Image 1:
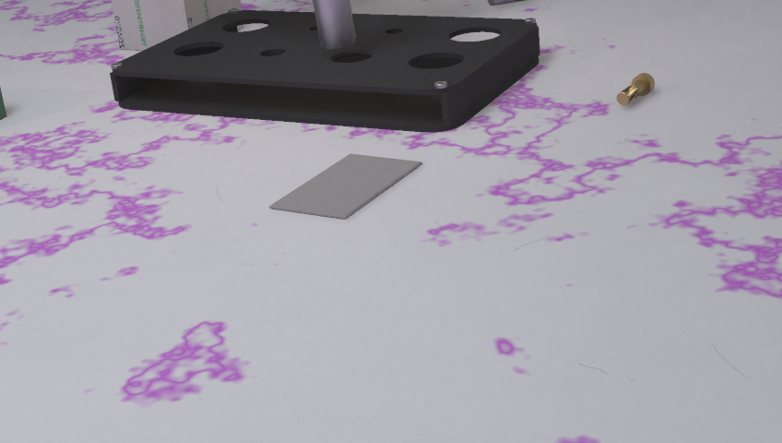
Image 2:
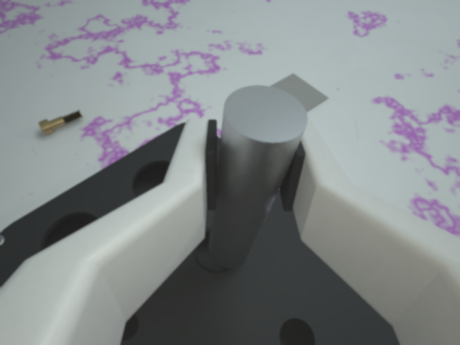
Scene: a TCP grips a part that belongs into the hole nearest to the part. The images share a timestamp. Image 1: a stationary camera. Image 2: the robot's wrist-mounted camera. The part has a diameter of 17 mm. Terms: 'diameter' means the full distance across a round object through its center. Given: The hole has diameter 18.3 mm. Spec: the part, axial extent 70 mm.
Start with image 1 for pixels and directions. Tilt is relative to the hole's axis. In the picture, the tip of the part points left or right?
right

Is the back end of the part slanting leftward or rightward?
It slants leftward.

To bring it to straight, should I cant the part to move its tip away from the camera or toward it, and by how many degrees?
Tip toward the camera, 4°

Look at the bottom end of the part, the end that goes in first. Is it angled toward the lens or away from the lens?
away

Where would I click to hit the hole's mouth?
(351, 56)

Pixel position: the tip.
(338, 42)

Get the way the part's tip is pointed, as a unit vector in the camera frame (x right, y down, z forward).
[0.14, 0.88, 0.46]

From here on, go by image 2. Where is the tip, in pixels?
(230, 246)

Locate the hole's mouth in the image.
(217, 248)

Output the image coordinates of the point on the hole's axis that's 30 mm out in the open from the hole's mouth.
(216, 218)

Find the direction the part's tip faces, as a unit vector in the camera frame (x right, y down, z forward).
[-0.09, 0.60, 0.80]

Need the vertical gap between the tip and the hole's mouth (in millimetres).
7 mm

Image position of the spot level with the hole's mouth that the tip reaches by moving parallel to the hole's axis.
(229, 252)

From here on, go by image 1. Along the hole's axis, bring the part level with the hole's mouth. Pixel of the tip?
(340, 57)

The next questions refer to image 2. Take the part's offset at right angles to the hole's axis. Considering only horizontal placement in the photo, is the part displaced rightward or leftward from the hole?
It's displaced rightward.

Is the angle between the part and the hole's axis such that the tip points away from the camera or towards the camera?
Towards
